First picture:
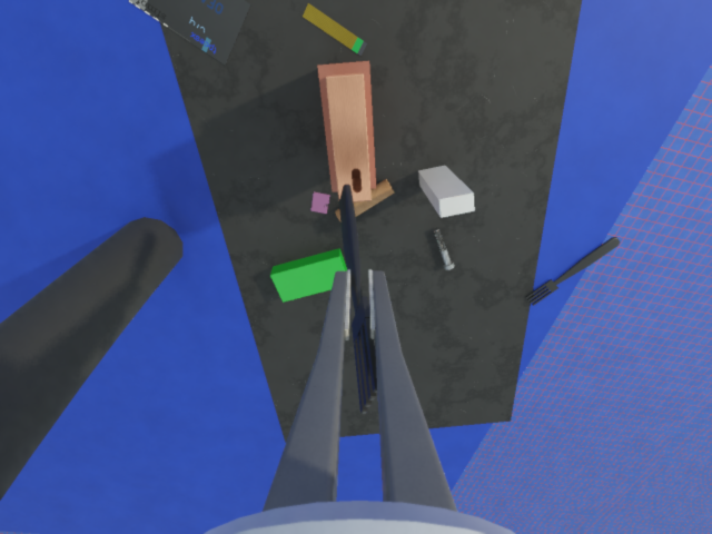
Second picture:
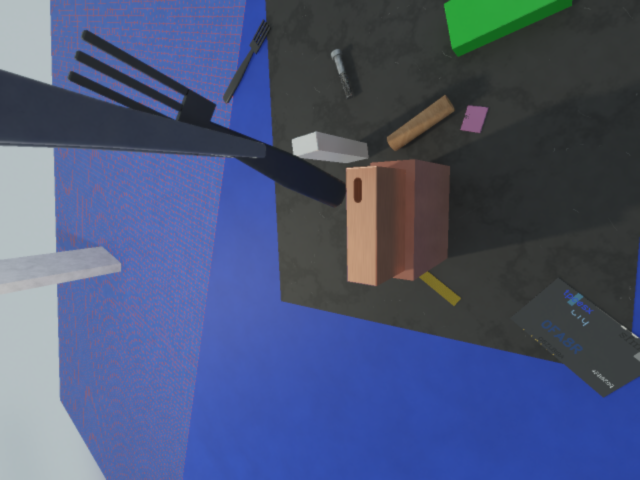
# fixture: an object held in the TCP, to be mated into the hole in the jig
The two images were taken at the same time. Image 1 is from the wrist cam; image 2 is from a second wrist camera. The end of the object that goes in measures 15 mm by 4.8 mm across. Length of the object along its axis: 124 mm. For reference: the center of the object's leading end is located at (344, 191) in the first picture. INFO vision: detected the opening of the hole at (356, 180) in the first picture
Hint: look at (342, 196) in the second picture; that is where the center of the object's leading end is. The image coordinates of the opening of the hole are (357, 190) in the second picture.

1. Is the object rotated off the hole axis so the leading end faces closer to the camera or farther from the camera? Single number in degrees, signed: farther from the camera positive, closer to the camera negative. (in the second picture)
-2.3
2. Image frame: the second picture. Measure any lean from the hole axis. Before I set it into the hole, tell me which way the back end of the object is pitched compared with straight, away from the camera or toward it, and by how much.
Away from the camera by 2.3°
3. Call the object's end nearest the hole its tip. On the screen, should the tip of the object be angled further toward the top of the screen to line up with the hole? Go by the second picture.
Yes
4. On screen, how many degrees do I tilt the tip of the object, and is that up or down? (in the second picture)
16.8°, up
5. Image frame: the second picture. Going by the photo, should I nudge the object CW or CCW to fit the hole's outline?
Nudge it 17.3° CCW.
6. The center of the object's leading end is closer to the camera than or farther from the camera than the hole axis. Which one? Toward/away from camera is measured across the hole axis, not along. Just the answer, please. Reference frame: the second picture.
Closer
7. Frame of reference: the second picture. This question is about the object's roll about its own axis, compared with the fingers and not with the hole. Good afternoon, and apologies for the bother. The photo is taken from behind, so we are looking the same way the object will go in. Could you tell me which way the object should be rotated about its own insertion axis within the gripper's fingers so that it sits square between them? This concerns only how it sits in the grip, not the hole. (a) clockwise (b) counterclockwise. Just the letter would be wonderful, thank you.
b
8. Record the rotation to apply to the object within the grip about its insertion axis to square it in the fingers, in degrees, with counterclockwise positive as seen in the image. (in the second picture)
+14.2°
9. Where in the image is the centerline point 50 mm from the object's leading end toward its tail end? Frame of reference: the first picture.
(351, 250)
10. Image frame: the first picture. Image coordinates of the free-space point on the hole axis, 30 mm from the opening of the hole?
(358, 195)
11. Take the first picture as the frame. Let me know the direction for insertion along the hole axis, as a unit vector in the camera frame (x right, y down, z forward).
[-0.04, -0.47, 0.88]
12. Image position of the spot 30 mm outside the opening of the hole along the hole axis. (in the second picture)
(331, 190)
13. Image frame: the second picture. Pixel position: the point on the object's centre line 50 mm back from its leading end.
(278, 165)
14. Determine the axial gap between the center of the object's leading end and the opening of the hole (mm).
31.0 mm
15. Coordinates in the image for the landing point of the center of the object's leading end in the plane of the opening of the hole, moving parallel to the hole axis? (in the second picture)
(368, 195)
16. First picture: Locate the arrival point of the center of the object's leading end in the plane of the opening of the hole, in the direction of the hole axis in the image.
(344, 176)
